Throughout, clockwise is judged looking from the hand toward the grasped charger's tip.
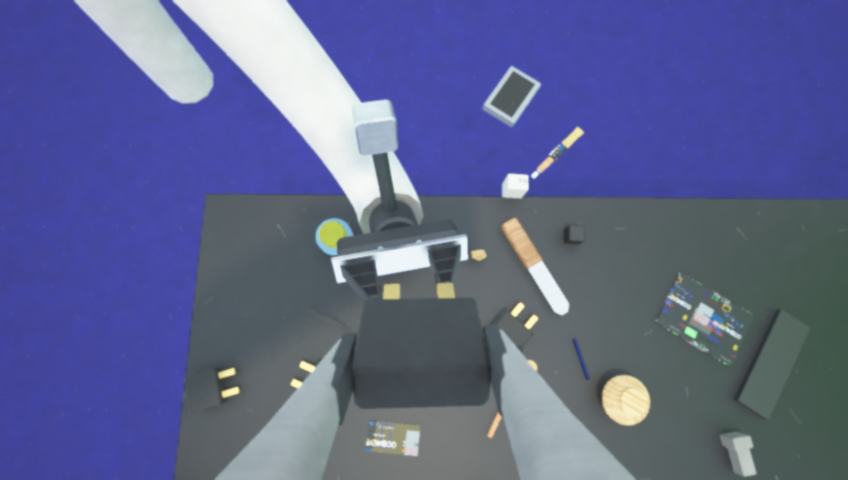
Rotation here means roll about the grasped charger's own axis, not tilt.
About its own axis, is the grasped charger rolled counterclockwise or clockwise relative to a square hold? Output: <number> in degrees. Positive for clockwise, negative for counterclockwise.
4
